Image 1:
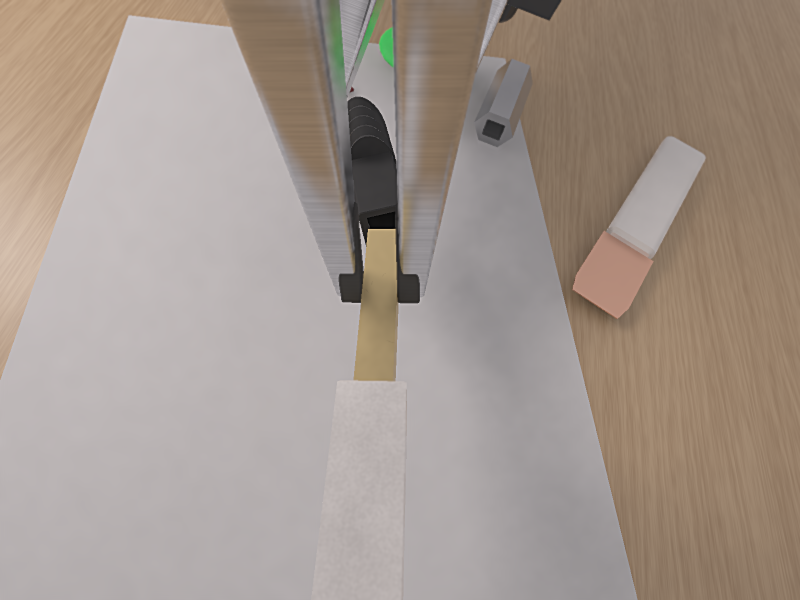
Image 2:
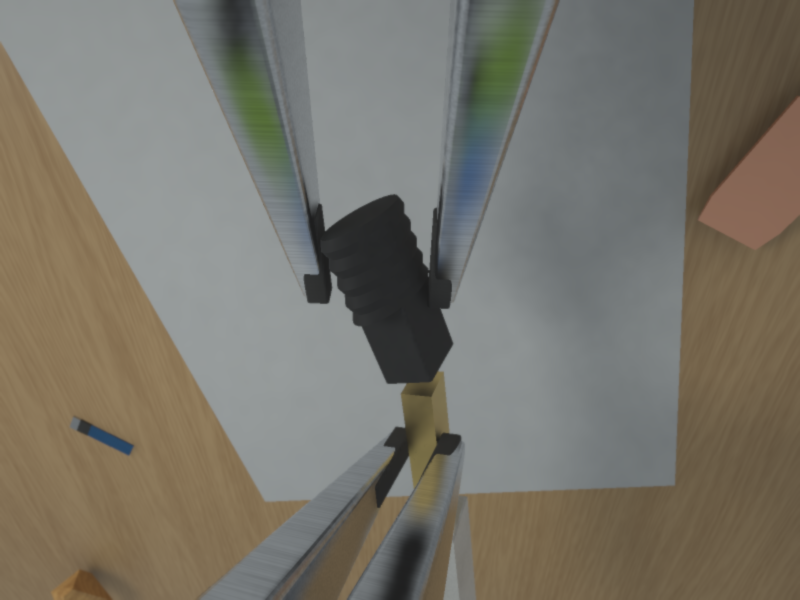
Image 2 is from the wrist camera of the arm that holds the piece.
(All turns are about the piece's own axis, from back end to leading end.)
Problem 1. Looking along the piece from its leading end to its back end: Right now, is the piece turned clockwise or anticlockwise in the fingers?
anticlockwise

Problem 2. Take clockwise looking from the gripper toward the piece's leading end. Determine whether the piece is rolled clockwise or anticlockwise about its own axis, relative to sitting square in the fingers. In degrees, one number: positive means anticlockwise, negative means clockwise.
-23

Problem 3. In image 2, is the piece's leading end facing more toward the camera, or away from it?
away

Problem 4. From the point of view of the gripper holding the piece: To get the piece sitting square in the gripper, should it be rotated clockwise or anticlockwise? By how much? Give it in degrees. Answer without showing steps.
23° anticlockwise
